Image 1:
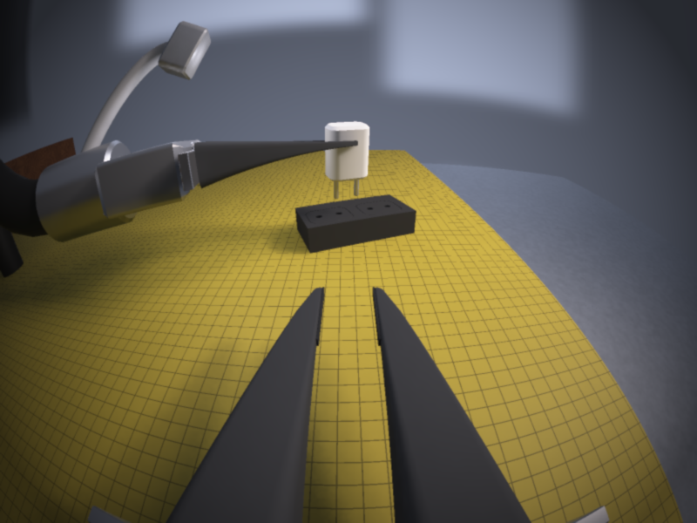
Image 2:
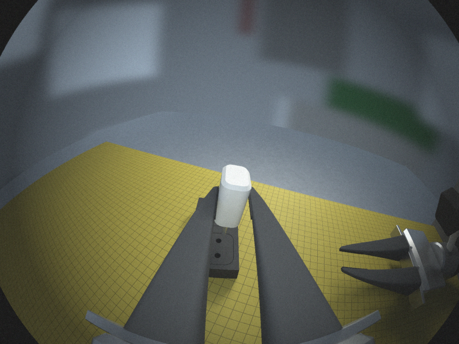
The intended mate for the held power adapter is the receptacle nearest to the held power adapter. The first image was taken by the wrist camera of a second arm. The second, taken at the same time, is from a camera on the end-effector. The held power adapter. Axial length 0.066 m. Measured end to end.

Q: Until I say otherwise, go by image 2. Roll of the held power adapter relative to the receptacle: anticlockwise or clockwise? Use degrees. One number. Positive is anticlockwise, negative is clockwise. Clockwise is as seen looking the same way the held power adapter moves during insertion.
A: 0
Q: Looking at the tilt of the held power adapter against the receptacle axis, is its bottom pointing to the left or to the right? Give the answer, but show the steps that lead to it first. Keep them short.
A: Bottom at (223, 227)
50 mm back along its center line: (233, 190)
If it were straight, that would be at (226, 188)
The difference has a component of 7.0 px to the right
At about 1.19 px/mm, that's 7.0 / 1.19 = 5.9 mm
Its back end leans asin(5.9 / 50) = 7° that way, so its bottom points to the left
Final answer: left
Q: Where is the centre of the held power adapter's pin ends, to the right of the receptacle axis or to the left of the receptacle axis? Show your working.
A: Bottom at (223, 227), receptacle at (218, 247)
Gap along the axis ≈ 16.8 mm
Pushed straight in, it lands at (223, 236)
Its miss has a component of 4.7 px to the right
Scale that way ≈ 0.93 px/mm
Offset = 4.7 / 0.93 = 5.1 mm
Final answer: right
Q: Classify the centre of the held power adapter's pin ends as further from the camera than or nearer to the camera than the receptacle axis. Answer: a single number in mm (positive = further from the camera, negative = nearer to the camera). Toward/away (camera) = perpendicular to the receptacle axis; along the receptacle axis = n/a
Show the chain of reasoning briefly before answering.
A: Image 2: bottom at (223, 227), receptacle at (218, 247)
Image 1: bottom at (346, 196), receptacle at (329, 214)
Let g be the gap along the axis, d the offset away from image 2's camera, and s the offset to the right in image 2
s ≈ 5.0 mm
In image 2 it looks 21.9 mm out along the axis: 0.53 g + 0.84 d - 0.02 s = 21.9
In image 1 it looks 15.6 mm out along the axis: 0.93 g + 0.11 d - 0.35 s = 15.6
Solving: g = 16.8 mm, d = 15.6 mm
Final answer: +15.6
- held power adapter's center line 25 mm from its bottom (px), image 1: (346, 170)
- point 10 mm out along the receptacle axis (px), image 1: (328, 204)
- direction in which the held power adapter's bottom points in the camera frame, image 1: [-0.02, 0.79, 0.61]
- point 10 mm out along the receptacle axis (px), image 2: (218, 242)
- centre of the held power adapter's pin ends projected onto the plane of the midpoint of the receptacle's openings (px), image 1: (346, 214)
